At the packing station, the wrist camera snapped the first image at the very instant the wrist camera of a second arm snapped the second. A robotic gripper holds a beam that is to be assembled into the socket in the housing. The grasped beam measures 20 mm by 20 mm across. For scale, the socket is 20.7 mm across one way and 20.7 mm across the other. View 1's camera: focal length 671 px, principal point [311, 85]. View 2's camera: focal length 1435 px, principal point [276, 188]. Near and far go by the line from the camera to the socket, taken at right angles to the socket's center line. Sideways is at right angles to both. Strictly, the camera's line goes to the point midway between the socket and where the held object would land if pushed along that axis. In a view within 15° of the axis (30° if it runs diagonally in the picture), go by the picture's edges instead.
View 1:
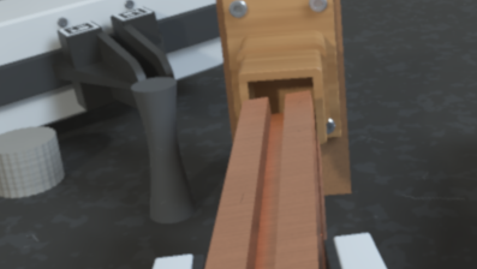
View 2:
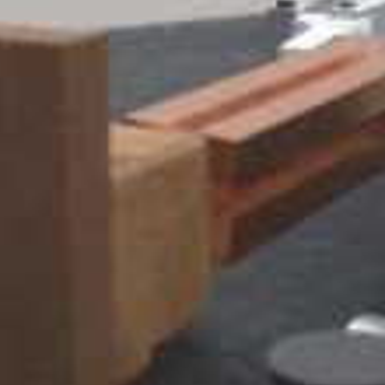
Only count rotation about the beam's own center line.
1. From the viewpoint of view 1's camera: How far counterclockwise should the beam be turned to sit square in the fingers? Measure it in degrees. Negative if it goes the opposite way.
-5

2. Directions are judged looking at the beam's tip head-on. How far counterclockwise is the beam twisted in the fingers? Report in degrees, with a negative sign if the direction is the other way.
-5
